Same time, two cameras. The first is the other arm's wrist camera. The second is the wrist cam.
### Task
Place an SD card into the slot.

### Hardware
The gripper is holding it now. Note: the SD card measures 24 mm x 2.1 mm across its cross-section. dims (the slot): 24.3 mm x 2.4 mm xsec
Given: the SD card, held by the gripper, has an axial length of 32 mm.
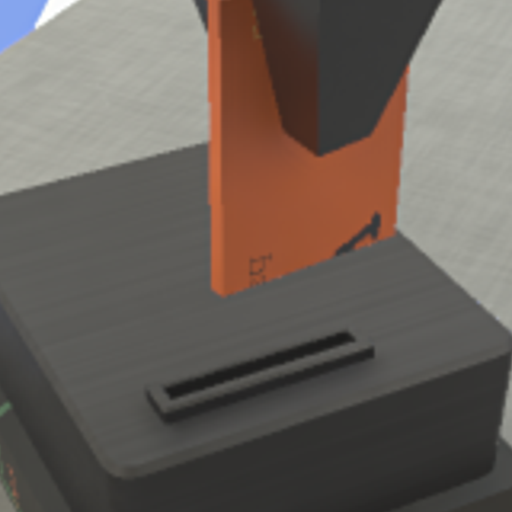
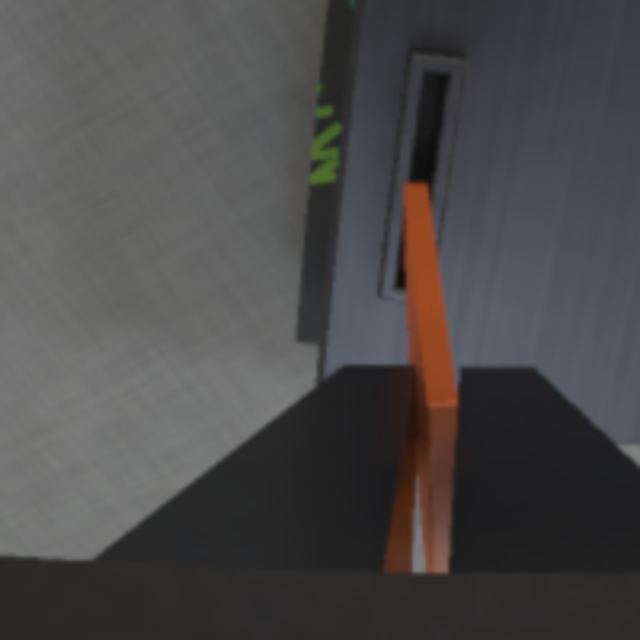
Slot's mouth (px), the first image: (261, 362)
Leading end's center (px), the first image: (306, 262)
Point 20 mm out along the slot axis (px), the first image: (263, 213)
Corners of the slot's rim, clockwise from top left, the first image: (163, 386), (347, 328), (357, 339), (171, 398)
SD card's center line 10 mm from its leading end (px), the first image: (309, 180)
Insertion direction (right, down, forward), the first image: [0.03, 0.73, 0.68]
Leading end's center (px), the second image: (417, 295)
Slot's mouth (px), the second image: (420, 186)
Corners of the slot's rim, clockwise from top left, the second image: (423, 72), (448, 75), (417, 291), (394, 289)
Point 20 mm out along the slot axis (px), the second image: (422, 287)
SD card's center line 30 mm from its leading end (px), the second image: (442, 513)
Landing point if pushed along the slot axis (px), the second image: (416, 236)
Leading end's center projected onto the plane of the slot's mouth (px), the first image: (303, 347)
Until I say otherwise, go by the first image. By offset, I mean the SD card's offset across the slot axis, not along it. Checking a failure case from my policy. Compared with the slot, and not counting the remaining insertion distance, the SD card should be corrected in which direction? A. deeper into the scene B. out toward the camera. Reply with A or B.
B
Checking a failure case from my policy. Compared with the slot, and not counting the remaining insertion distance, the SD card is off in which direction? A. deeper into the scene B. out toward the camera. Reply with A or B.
A
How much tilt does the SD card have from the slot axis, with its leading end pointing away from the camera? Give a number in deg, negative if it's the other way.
-4
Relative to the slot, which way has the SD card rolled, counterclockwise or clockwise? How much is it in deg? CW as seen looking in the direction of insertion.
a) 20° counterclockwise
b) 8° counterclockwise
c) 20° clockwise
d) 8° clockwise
b
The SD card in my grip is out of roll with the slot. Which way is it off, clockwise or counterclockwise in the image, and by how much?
Counterclockwise, by 8°.
